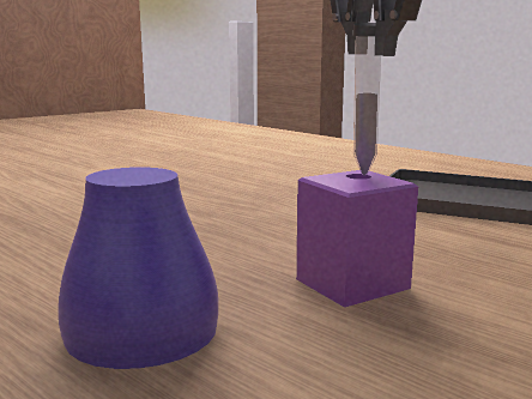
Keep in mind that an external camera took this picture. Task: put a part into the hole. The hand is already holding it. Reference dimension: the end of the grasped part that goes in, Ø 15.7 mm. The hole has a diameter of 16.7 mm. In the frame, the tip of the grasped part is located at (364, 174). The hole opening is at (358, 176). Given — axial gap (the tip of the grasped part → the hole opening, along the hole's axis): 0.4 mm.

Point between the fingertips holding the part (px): (370, 55)
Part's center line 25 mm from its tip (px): (365, 137)
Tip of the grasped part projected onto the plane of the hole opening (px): (364, 175)
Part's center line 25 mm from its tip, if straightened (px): (366, 136)
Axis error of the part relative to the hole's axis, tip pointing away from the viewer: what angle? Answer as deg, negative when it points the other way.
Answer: +7
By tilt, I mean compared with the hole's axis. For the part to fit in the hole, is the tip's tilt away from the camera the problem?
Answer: Yes
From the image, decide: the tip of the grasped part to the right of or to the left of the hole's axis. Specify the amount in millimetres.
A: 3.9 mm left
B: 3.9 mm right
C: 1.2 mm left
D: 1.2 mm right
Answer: B
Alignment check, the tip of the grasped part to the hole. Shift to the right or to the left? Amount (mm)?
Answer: Left, 3.9 mm
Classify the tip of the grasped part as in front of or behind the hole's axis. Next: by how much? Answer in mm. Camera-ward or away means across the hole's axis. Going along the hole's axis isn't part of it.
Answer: Can't tell exactly from this view: somewhere between 8.0 mm in front and 7.0 mm behind. A closer look or another angle would help.
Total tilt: 7°
